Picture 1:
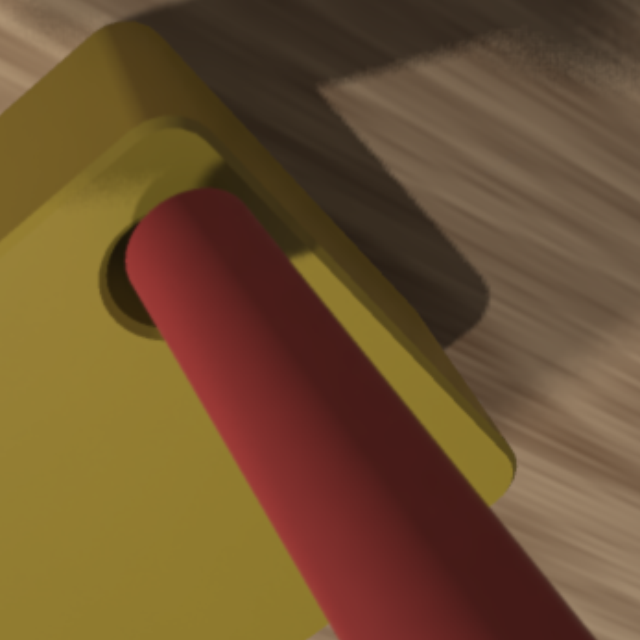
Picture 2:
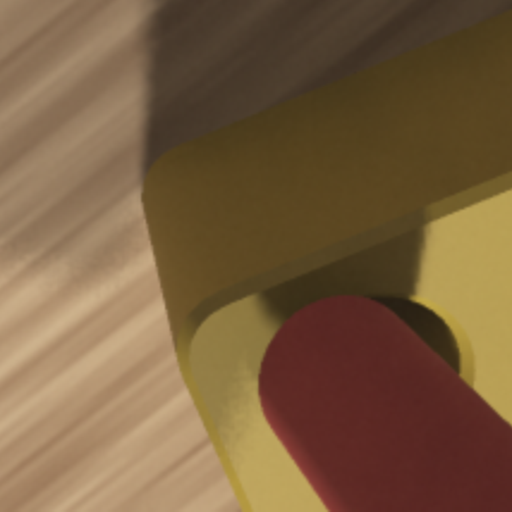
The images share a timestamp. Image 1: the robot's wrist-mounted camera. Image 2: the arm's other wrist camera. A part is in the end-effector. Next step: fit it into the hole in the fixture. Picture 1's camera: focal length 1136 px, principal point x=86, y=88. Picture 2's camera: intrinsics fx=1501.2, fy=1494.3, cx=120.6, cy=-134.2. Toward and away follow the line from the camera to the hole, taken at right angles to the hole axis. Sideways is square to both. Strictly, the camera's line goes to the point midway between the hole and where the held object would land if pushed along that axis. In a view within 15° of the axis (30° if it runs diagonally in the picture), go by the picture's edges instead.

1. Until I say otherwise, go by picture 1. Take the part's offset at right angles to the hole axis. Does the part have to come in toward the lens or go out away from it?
out
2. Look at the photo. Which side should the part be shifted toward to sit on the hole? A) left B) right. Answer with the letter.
A
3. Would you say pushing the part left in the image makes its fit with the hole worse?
No
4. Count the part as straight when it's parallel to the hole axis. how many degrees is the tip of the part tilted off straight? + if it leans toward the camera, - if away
+7.7°
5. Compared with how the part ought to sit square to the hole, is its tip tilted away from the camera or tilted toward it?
Toward it
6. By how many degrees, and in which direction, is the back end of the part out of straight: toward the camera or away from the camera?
7.7°, away from the camera
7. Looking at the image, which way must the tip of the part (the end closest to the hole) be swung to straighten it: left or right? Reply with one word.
right
